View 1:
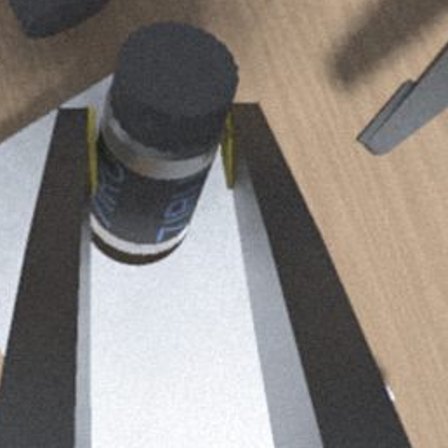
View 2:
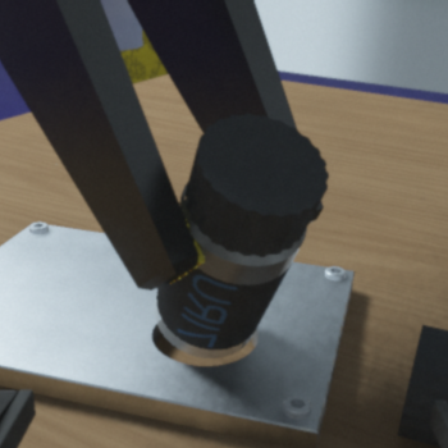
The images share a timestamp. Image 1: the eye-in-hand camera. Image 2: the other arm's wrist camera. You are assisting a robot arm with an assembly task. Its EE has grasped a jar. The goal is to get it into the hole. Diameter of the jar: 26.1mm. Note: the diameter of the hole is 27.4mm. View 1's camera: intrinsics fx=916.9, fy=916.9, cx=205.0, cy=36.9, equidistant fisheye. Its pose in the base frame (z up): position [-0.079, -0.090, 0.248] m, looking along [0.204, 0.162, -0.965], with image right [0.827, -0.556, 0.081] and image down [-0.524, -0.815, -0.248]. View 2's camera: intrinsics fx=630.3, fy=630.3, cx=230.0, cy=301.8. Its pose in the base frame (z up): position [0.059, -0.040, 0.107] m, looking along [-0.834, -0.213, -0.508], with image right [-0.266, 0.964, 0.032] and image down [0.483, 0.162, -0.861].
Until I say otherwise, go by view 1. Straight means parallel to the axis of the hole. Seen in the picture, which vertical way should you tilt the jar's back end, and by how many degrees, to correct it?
Down, 28°
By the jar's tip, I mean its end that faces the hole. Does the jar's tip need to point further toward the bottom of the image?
No
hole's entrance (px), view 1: (136, 211)
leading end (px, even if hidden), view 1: (137, 211)
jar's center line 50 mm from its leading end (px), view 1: (174, 82)
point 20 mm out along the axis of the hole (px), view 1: (137, 206)
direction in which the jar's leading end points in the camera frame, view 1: [-0.21, 0.67, 0.72]
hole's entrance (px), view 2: (205, 334)
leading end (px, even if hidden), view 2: (204, 315)
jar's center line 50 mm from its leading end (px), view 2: (257, 180)
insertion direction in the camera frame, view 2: [-0.03, 0.86, 0.51]
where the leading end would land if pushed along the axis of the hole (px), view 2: (204, 334)
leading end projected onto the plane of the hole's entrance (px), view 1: (137, 212)
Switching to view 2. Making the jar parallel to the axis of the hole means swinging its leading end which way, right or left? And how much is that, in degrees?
right, 11 degrees
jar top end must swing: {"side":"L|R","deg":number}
{"side":"L","deg":11}
